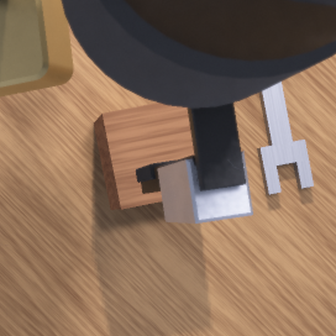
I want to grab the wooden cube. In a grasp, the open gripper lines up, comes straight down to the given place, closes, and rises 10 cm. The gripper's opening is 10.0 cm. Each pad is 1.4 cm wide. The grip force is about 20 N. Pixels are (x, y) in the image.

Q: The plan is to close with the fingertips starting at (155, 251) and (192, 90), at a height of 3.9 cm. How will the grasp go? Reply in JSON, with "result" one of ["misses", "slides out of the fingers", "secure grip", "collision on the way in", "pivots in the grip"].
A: {"result": "secure grip"}
